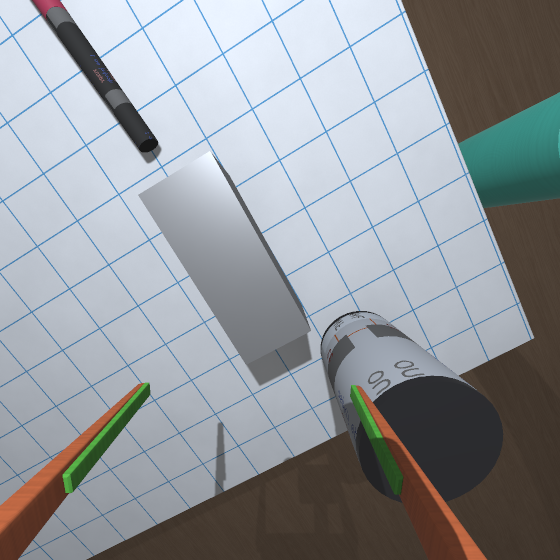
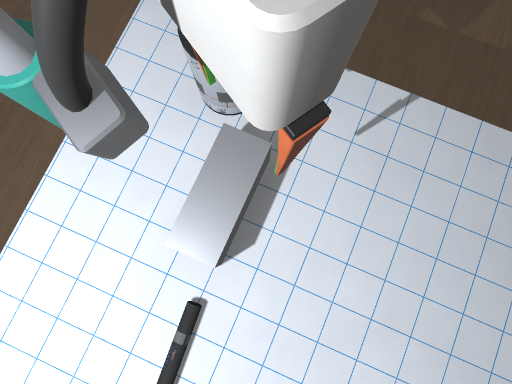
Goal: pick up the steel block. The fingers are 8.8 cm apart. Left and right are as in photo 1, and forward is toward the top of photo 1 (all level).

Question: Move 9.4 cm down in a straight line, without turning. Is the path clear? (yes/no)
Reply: yes
